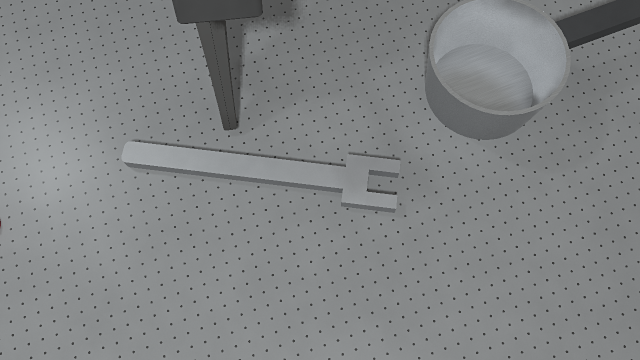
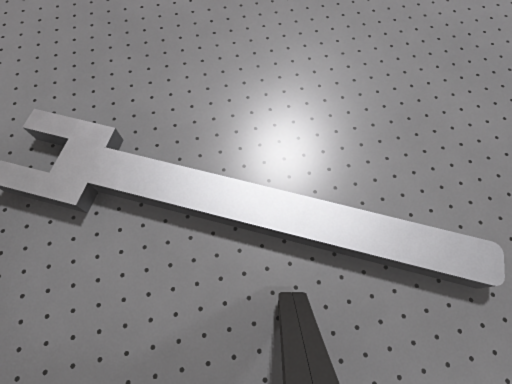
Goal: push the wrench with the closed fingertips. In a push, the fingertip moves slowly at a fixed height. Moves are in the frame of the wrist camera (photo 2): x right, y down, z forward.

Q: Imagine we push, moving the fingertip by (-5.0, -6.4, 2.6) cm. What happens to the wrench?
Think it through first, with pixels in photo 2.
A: The push goes from (291, 296) to (189, 157).
In photo 2, it goes mostly up.
The center of mass is at (220, 199).
The push's line passes through the center of mass.
Pushing up, through the center of mass, slides it with almost no turn.
Answer: It slides along with almost no turn.

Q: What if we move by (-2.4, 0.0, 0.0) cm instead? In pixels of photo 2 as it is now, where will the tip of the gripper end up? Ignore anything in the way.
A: (238, 296)

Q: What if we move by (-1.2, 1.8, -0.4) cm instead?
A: (263, 342)
